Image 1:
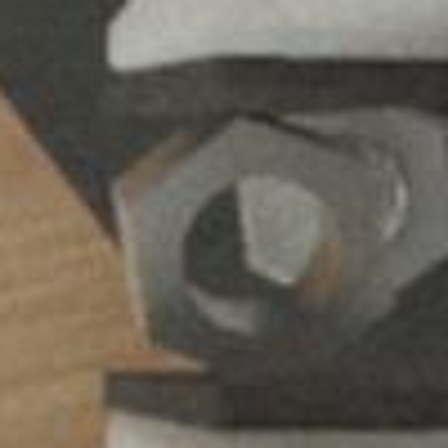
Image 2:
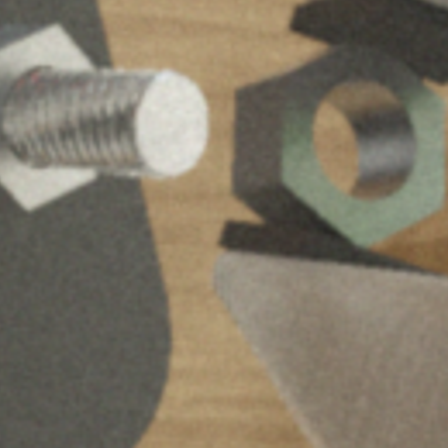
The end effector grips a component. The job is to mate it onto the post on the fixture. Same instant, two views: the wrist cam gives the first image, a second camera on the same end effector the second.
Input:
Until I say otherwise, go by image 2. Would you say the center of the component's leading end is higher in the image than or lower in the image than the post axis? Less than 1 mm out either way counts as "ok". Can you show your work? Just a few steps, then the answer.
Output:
Leading end at (309, 154), post at (172, 125)
Gap along the axis ≈ 11.3 mm
Pushed straight on, it lands at (193, 146)
Its miss has a component of 19.8 px down in the image
Scale that way ≈ 13.55 px/mm
Offset = 19.8 / 13.55 = 1.5 mm
=> Lower
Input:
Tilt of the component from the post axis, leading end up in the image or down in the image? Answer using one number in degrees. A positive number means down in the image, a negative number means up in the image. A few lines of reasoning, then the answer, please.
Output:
Leading end at (309, 154)
10 mm back along its center line: (394, 133)
If it were straight, that would be at (423, 162)
The difference has a component of 27.2 px up in the image
At about 15.13 px/mm, that's 27.2 / 15.13 = 1.8 mm
Its tail end leans asin(1.8 / 10) = 10° that way, so its leading end points down in the image
=> 10
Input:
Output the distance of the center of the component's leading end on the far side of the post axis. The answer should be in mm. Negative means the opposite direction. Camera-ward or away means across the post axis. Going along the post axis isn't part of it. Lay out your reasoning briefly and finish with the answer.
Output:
Leading end at (309, 154), post at (172, 125)
Gap along the axis ≈ 11.3 mm
Pushed straight on, it lands at (193, 146)
Its miss has a component of 22.1 px away from the camera
Scale that way ≈ 9.64 px/mm
Offset = 22.1 / 9.64 = 2.3 mm
=> 2.3
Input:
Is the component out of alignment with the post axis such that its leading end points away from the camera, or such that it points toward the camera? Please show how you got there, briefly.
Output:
Leading end at (309, 154)
10 mm back along its center line: (394, 133)
If it were straight, that would be at (423, 162)
The difference has a component of 25.2 px toward the camera
At about 9.8 px/mm, that's 25.2 / 9.8 = 2.6 mm
Its tail end leans asin(2.6 / 10) = 15° that way, so its leading end points away from the camera
=> Away
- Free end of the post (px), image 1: (315, 222)
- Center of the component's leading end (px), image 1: (240, 228)
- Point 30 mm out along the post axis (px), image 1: (237, 287)
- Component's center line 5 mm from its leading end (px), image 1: (255, 248)
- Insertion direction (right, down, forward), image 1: [0.34, -0.07, 0.94]
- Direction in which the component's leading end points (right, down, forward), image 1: [0.05, -0.18, 0.98]
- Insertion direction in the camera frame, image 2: [-0.61, -0.02, 0.79]
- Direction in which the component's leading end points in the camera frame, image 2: [-0.39, 0.18, 0.90]
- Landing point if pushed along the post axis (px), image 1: (269, 207)
